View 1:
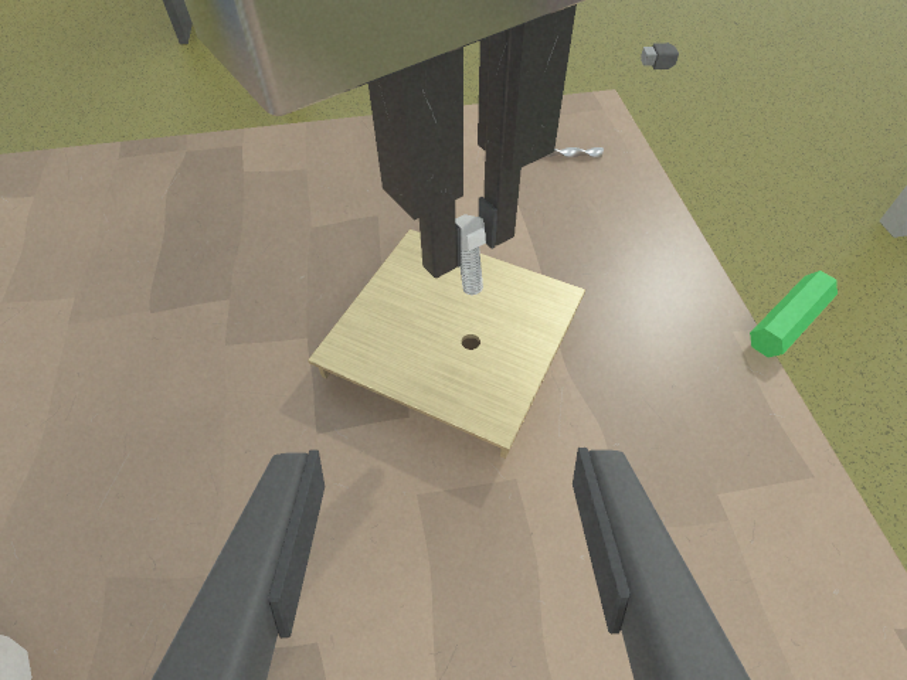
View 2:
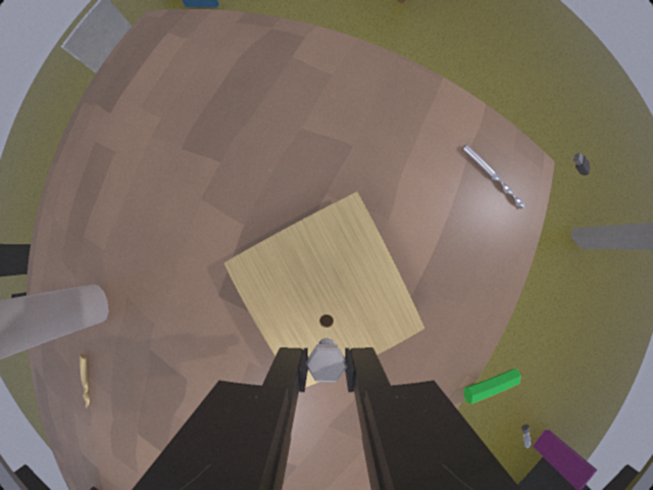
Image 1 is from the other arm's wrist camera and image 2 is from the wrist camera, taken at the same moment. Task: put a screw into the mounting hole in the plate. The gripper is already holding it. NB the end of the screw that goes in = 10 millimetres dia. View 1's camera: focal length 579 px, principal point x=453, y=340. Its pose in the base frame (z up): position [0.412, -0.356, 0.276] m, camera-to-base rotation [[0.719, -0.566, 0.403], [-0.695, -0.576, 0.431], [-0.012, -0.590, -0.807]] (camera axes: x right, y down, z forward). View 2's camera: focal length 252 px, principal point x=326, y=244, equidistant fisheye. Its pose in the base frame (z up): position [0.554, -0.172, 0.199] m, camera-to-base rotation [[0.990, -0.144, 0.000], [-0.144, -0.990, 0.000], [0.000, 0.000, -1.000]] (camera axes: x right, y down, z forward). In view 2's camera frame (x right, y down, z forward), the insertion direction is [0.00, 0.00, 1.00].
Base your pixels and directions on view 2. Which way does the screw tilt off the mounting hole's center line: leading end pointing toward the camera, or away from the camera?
away
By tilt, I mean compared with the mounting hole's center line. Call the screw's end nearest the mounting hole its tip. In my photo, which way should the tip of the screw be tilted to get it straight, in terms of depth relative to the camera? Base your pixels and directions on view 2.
Toward the camera
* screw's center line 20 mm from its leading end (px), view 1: x=469, y=255
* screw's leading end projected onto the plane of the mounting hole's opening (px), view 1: x=471, y=343
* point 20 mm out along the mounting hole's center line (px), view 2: x=326, y=330
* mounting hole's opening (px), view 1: x=470, y=341
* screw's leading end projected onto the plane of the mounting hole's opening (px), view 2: x=326, y=322
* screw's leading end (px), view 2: x=326, y=345
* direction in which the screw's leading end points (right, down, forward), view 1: [0.11, 0.69, 0.72]
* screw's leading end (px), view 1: x=473, y=288
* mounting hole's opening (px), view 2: x=326, y=321
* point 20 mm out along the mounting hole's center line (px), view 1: x=471, y=319
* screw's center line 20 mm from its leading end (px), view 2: x=326, y=355
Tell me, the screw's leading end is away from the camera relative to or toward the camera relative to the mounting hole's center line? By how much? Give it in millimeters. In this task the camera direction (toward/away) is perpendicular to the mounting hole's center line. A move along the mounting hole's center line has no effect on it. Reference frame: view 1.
0.8 mm toward
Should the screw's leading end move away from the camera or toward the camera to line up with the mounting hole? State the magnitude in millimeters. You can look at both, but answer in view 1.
0.8 mm away
